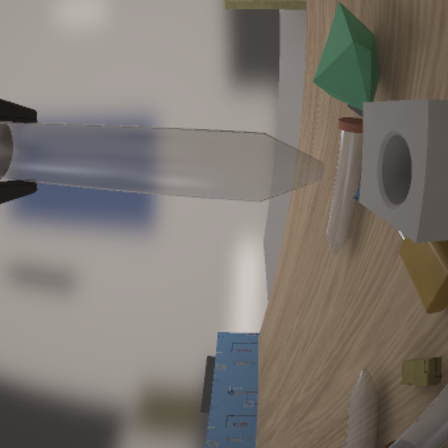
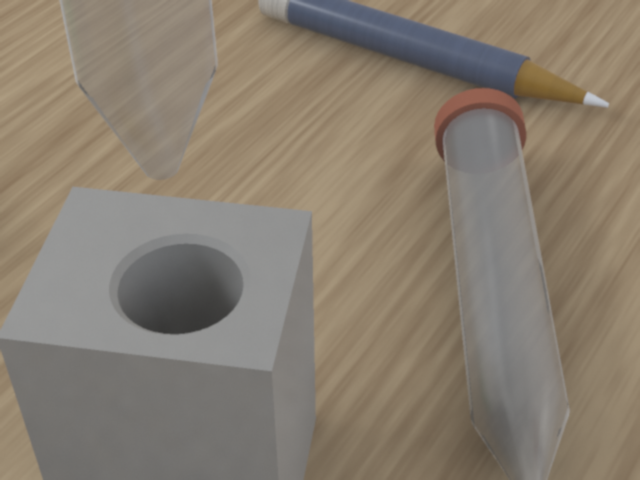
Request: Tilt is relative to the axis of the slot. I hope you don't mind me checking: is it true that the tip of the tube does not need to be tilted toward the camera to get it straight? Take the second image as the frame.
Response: Yes
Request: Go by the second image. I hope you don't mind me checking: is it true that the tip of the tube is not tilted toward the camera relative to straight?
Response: No
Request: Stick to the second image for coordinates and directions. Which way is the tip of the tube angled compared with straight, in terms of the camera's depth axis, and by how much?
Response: Toward the camera, 4°
